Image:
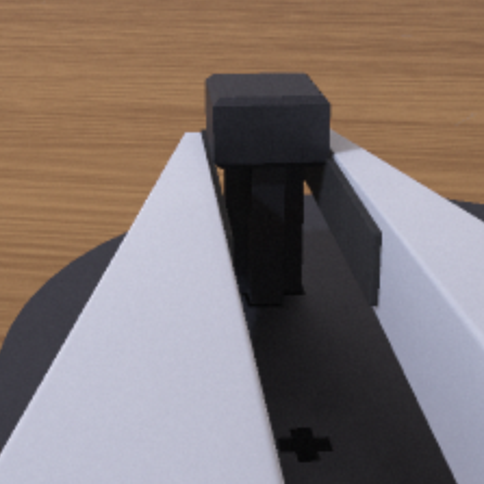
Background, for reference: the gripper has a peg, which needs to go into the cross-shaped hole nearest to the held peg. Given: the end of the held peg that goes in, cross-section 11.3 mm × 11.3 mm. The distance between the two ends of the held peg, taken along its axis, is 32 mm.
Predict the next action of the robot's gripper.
It's lined up and straight, so guide it straight in.

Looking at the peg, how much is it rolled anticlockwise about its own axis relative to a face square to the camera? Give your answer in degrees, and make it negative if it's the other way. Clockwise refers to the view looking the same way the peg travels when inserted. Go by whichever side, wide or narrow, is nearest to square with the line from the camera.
7.6
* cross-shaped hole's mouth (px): (261, 286)
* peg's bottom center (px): (261, 285)
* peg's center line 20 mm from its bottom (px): (263, 161)
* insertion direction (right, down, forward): [0.02, 0.96, 0.27]
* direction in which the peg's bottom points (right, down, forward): [0.02, 0.96, 0.26]
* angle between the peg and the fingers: 90.0 deg
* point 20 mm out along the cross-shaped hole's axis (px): (263, 163)

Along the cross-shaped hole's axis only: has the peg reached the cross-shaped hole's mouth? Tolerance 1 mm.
yes
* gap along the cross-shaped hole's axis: 0.2 mm
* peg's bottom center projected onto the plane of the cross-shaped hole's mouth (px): (261, 287)
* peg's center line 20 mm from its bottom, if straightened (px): (263, 161)
